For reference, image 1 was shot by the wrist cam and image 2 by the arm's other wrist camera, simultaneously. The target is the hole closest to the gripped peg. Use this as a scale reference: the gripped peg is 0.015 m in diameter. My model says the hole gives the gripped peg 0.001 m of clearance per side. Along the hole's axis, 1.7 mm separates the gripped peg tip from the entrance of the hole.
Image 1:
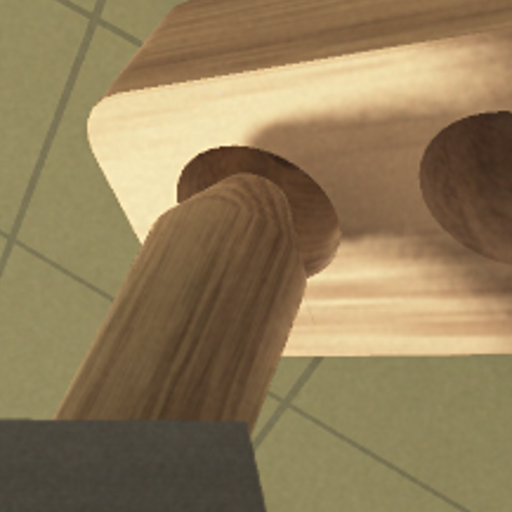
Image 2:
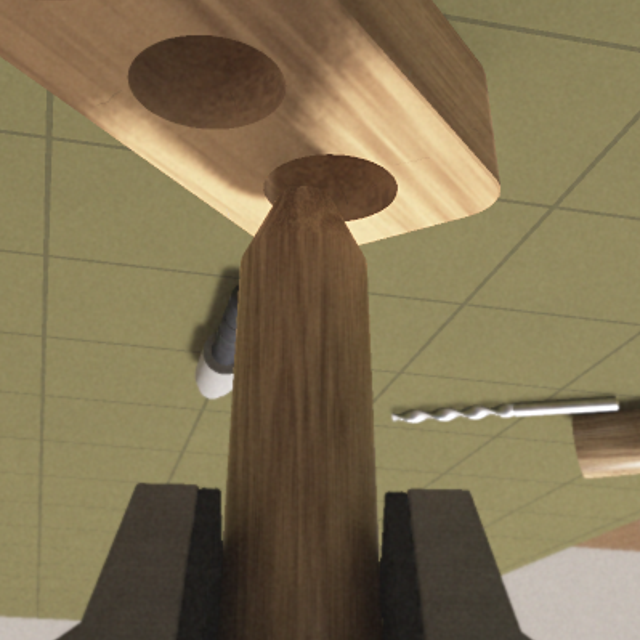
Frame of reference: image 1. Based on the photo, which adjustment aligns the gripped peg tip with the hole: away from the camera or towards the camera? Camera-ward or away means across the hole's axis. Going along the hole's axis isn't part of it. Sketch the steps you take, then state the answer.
Image 1: leading end at [253, 201], hole at [256, 215]
Image 2: leading end at [304, 202], hole at [330, 190]
Let g be the gap along the axis, d the offset away from image 1's camera, and s the offset to the right in image 1
s ≈ -0.9 mm
In image 1 it looks -1.0 mm out along the axis: 0.71 g + 0.7 d = -1.0
In image 2 it looks -3.2 mm across the axis (right is positive): 0.97 d + 0.25 s = -3.2
Solving: g = 1.6 mm, d = -3.1 mm
Answer: away
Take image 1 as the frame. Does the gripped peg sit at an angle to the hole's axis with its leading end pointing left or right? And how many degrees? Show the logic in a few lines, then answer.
Leading end at [253, 201]
20 mm back along its center line: [186, 351]
If it were straight, that would be at [170, 344]
The difference has a component of 18.0 px right
At about 11.91 px/mm, that's 18.0 / 11.91 = 1.5 mm
Its back end leans asin(1.5 / 20) = 4° that way, so its leading end points left
Answer: left, 4°
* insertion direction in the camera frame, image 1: [0.47, -0.57, 0.68]
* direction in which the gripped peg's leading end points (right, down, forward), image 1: [0.40, -0.60, 0.69]
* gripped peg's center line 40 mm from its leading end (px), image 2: [300, 555]
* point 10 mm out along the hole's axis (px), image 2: [330, 263]
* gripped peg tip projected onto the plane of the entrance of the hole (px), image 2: [304, 190]
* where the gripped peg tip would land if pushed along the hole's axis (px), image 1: [259, 191]
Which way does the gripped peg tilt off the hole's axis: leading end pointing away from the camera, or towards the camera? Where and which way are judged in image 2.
away
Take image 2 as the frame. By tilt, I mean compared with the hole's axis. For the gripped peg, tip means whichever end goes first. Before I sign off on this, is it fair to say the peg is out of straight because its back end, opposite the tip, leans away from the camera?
No
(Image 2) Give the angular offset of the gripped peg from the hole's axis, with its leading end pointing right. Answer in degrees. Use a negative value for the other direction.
0
